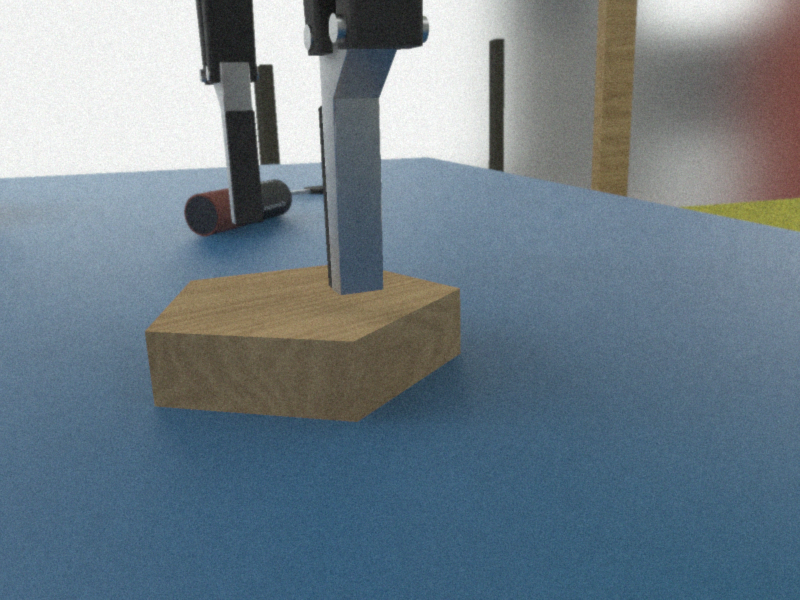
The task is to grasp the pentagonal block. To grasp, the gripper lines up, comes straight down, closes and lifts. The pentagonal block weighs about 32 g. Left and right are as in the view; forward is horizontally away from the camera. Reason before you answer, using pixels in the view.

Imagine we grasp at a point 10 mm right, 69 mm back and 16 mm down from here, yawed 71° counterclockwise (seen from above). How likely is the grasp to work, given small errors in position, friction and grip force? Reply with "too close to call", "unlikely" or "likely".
Open fingertips: (19, 417) and (546, 383)
Their height above the table: 5 mm
Way in: clear.
The fingers overlap it by 11 mm from their tips.
They meet a corner or a slope.
That's too steep for friction to hold.
Answer: unlikely
